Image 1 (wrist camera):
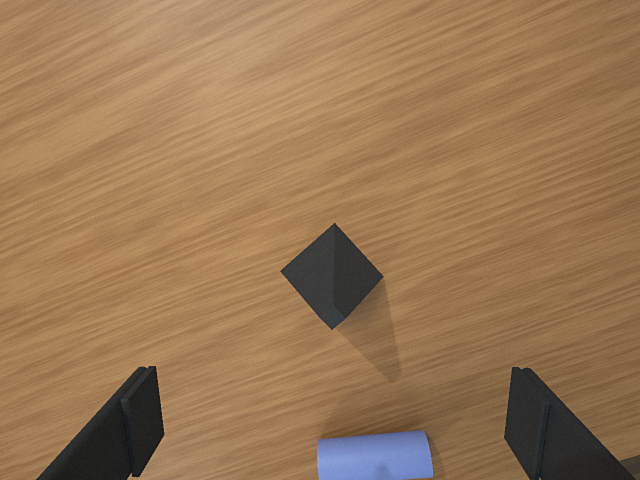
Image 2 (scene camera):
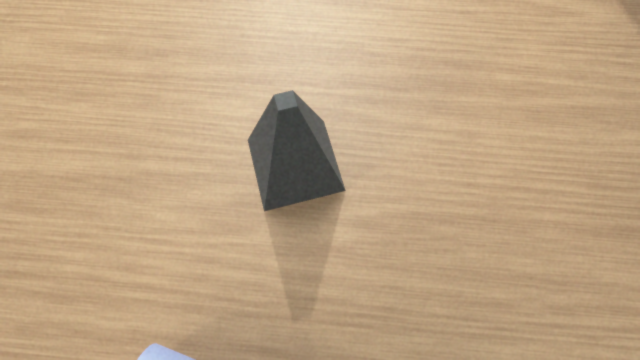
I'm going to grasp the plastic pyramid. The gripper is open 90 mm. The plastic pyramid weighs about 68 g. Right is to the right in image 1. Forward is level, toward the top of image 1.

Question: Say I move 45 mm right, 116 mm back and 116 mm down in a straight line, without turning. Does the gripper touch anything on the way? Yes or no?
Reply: No
